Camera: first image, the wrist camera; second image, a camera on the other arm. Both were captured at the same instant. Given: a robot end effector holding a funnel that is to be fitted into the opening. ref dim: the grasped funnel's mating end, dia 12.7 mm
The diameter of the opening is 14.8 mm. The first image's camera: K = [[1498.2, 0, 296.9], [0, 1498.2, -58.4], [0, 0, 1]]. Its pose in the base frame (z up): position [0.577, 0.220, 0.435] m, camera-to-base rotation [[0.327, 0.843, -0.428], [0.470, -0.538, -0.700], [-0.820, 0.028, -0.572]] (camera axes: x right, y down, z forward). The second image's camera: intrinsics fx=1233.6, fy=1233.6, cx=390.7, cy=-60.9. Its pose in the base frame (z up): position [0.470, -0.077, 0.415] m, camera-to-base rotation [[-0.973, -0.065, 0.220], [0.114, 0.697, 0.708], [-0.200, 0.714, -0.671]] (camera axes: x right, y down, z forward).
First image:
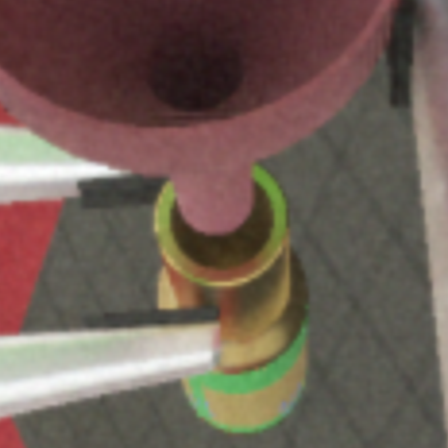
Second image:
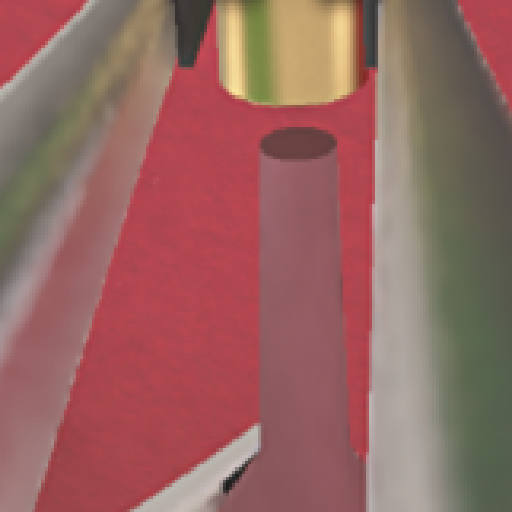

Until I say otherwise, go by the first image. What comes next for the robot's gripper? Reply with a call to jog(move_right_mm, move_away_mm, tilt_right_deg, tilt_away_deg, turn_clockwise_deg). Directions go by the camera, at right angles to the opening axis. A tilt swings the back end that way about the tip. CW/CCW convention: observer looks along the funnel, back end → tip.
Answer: jog(0.4, -0.2, 0, 0, 0)
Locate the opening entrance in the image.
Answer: [221, 218]
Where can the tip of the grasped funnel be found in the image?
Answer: [216, 197]
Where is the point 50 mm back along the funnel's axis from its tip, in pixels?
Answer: [193, 55]
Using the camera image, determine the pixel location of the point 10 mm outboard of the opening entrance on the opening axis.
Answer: [218, 196]
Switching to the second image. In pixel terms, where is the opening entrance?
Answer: [295, 77]
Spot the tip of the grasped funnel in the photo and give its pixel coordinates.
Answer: [297, 143]
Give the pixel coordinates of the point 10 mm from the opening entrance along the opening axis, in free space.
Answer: [296, 148]
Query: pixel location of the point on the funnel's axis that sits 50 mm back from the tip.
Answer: [305, 466]
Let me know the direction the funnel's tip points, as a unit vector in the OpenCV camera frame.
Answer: [0.00, -0.96, -0.28]
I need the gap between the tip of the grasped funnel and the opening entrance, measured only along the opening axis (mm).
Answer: 9 mm
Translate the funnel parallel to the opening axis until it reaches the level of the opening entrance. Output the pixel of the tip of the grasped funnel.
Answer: [296, 78]
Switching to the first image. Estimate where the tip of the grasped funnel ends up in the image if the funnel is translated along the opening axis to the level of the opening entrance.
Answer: [219, 217]
